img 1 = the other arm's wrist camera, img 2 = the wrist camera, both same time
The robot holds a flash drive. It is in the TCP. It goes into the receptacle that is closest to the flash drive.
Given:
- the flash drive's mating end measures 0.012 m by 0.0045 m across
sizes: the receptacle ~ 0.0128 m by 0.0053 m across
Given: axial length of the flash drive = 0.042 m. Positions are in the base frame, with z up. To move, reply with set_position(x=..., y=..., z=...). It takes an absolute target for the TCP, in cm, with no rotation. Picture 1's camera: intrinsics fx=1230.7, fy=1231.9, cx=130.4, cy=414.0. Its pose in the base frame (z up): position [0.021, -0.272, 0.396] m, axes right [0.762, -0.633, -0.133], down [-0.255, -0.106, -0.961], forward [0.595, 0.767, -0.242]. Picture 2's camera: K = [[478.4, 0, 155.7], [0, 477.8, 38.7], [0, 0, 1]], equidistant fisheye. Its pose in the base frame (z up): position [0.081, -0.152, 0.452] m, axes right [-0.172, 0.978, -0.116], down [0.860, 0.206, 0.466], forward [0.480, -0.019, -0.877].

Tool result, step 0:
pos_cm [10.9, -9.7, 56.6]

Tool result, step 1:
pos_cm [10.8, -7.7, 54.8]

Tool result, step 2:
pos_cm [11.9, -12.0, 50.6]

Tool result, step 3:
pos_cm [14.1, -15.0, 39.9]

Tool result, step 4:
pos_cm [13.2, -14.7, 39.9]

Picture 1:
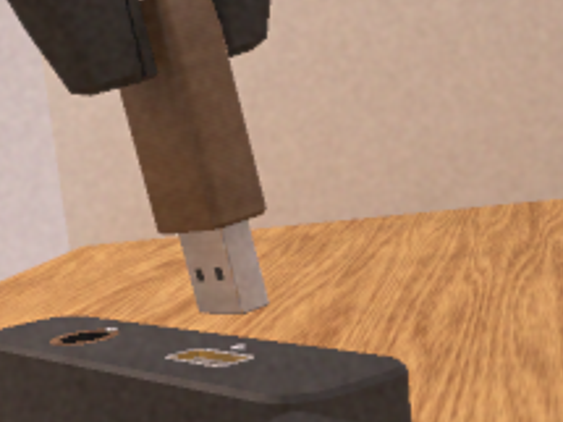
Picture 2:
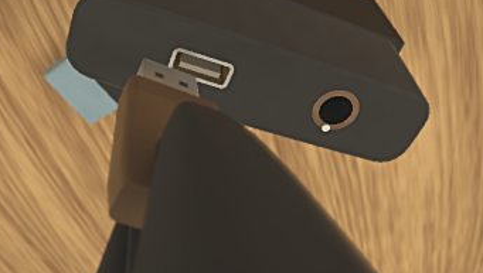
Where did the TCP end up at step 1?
[10.8, -7.7, 54.8]

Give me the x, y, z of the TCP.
[13.2, -14.7, 39.9]

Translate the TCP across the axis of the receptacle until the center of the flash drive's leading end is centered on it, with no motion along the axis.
set_position(x=13.3, y=-14.0, z=39.9)

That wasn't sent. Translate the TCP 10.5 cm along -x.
set_position(x=2.7, y=-14.7, z=39.9)
